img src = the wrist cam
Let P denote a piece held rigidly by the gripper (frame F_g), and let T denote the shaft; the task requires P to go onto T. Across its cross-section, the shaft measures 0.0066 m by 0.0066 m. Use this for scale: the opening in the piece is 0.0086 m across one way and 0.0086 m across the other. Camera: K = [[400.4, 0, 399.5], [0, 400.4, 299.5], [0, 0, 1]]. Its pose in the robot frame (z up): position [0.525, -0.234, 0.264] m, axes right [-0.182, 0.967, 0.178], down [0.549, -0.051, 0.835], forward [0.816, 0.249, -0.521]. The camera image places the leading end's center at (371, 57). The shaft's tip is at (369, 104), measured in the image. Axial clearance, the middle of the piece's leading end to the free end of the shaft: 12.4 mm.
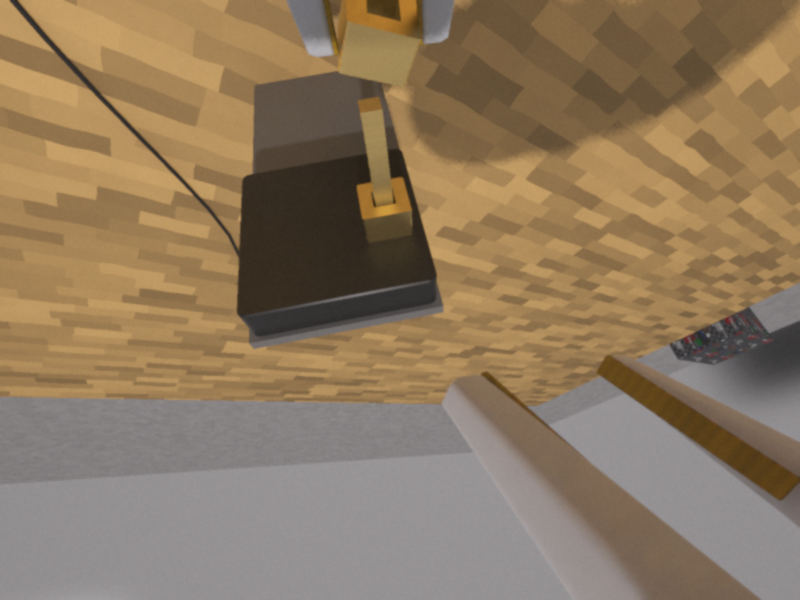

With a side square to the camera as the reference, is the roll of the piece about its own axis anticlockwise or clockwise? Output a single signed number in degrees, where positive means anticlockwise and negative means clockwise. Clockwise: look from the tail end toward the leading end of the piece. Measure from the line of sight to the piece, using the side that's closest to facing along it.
11
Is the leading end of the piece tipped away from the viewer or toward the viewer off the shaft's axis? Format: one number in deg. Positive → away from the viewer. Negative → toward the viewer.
10
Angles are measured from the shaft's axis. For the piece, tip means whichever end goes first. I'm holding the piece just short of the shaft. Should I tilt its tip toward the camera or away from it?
Toward the camera.
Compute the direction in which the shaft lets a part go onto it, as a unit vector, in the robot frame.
[0.97, 0.25, 0.00]
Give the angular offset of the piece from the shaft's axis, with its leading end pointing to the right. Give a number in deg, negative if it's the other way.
-19
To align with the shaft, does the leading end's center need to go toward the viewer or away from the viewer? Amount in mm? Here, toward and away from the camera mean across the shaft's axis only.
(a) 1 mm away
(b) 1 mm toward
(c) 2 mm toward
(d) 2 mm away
c
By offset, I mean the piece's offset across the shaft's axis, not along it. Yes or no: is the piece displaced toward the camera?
No
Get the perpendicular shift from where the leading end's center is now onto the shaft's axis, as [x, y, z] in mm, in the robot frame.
[0.6, -2.2, 2.1]
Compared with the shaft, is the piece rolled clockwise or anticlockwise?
clockwise
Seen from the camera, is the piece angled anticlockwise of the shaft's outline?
No
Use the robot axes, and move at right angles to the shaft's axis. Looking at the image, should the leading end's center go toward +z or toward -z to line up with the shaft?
+z
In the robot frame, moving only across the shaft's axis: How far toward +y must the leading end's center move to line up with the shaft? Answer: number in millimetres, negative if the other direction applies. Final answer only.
-2
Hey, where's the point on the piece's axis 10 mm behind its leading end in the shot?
(379, 21)
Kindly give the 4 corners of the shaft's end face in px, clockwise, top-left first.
(357, 100), (379, 96), (382, 109), (360, 113)
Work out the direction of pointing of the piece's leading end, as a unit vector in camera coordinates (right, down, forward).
[-0.28, 0.38, 0.88]
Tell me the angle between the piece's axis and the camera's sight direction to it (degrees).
55 deg
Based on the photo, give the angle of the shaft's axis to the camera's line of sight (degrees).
58 deg
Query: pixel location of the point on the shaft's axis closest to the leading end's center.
(363, 62)
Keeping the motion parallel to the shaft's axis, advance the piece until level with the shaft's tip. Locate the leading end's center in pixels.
(376, 99)
